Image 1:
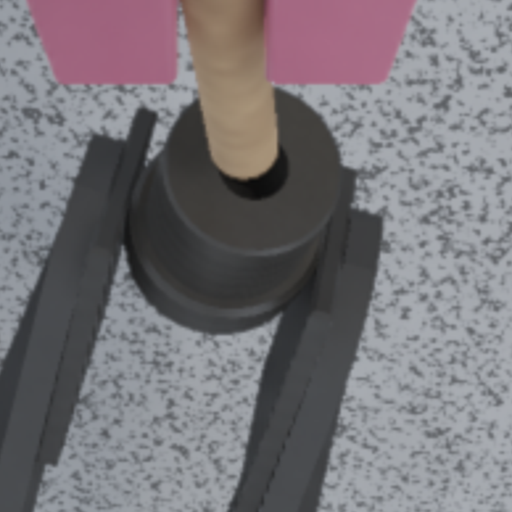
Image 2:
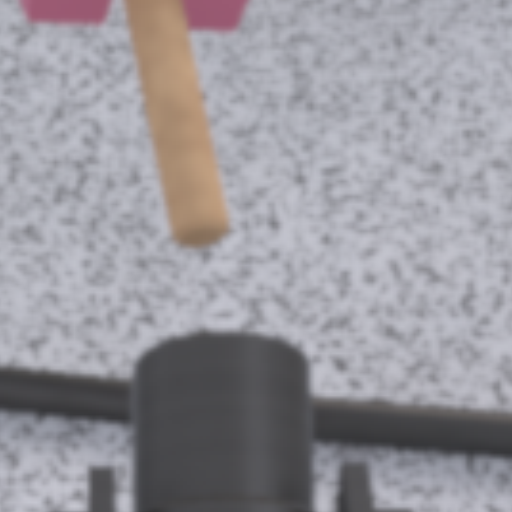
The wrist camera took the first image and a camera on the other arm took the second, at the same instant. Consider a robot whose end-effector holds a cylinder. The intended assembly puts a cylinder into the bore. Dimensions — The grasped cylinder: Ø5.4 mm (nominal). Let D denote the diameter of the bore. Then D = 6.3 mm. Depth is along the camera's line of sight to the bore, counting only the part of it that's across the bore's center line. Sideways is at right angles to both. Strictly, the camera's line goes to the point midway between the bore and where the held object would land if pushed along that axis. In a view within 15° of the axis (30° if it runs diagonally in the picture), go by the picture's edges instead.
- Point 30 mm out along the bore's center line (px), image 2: (217, 77)
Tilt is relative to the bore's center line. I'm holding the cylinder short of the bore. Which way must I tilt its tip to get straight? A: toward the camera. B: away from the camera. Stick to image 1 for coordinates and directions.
A
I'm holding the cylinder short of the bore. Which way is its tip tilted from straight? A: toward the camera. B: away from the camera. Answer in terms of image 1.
B
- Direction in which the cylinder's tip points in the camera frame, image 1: [0.06, 0.40, 0.92]
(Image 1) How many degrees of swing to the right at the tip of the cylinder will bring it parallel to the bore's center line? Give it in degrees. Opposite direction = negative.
-10
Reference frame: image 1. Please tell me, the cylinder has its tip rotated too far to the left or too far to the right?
Too far to the right.
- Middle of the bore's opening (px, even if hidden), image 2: (221, 365)
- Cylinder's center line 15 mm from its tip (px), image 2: (171, 91)
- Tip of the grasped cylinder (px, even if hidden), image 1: (244, 147)
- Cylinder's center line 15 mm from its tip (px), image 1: (234, 79)
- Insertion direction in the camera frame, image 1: [-0.13, 0.40, 0.91]
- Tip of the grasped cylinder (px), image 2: (202, 237)
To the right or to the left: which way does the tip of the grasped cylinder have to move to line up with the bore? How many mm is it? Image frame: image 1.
Right, 1.3 mm
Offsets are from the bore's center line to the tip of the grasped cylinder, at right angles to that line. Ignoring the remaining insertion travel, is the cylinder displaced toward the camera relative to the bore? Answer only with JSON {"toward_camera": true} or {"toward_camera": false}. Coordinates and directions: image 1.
{"toward_camera": true}
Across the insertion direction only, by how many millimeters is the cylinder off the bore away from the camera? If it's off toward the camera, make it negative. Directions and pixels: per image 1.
-3.2 mm
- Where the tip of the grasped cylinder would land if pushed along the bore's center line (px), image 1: (225, 191)
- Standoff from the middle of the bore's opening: 11.3 mm
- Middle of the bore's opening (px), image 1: (253, 165)
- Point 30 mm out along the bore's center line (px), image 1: (317, 29)
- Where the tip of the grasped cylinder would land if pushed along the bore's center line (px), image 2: (203, 351)
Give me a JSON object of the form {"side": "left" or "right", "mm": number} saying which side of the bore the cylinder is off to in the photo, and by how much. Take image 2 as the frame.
{"side": "left", "mm": 1.6}
